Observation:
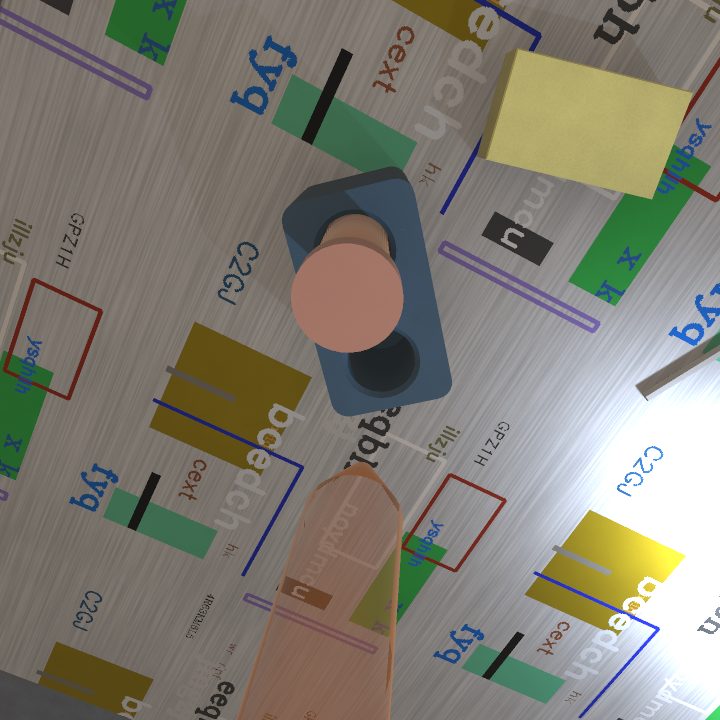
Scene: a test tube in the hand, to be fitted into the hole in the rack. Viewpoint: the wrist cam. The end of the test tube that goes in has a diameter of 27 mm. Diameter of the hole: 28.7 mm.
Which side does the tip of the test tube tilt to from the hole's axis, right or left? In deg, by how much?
5° right
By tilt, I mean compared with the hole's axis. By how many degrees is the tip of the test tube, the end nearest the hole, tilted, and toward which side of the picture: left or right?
5° to the right
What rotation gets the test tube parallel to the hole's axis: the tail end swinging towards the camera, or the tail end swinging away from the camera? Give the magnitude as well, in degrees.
0°
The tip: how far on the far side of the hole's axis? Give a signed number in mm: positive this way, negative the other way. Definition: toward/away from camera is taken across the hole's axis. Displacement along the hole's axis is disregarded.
5.5
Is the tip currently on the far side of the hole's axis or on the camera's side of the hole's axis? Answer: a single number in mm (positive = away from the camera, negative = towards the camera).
5.5
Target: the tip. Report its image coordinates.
x=361, y=471
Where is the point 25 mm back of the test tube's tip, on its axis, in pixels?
x=352, y=519
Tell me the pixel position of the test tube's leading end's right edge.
x=372, y=472
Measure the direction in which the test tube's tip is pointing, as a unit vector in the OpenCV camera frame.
[0.11, -0.36, 0.92]
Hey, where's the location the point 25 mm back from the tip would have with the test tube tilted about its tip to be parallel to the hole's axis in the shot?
x=360, y=519
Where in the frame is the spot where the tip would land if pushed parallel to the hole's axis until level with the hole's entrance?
x=365, y=374
